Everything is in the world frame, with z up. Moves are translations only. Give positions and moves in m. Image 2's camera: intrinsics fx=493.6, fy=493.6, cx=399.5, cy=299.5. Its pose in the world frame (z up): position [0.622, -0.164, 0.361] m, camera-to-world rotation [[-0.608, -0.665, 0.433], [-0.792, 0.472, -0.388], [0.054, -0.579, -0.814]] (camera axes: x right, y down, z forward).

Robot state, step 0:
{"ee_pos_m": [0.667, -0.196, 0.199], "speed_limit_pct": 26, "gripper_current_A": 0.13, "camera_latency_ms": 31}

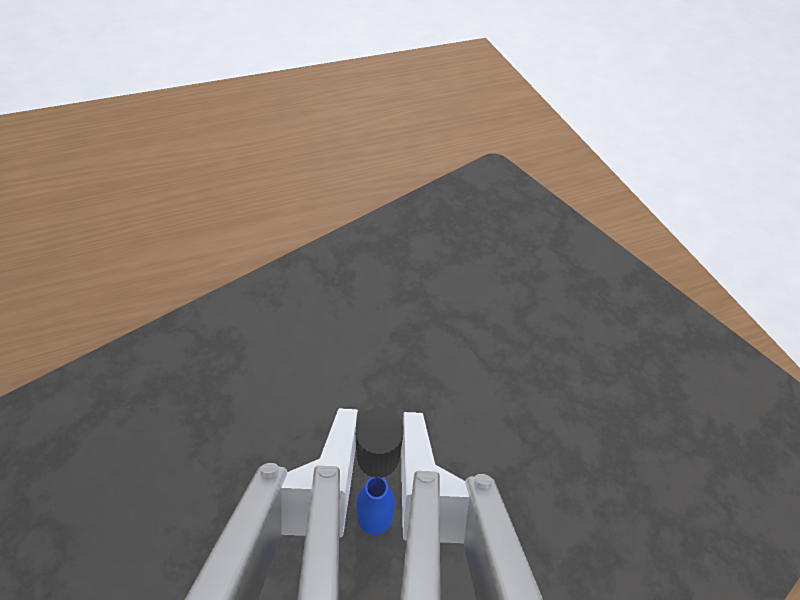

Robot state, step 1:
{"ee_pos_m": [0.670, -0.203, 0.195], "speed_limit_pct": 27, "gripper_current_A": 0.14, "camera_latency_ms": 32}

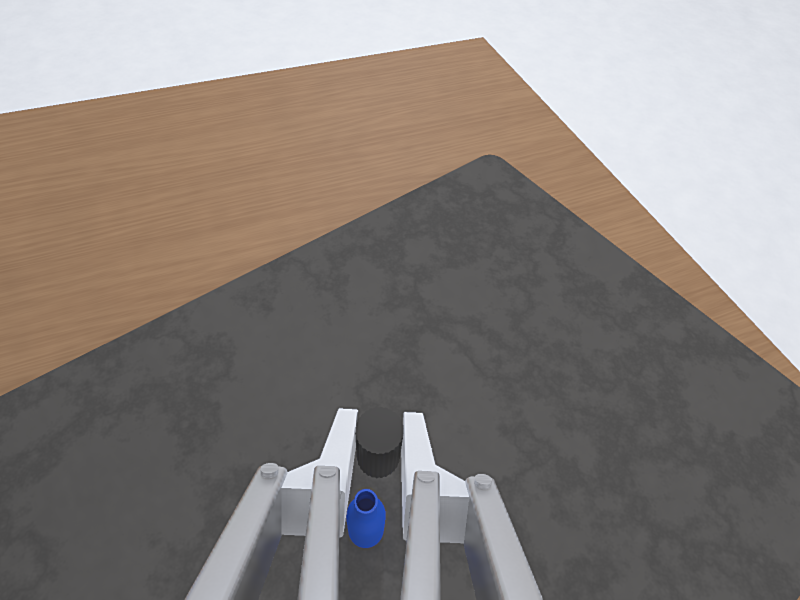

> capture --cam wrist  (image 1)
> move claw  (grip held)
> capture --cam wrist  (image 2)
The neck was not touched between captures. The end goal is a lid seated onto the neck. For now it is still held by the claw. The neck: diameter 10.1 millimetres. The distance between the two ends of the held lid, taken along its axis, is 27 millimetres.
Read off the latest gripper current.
0.14 A
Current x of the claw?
0.670
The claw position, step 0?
[0.667, -0.196, 0.199]
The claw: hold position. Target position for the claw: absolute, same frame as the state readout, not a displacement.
[0.670, -0.203, 0.195]
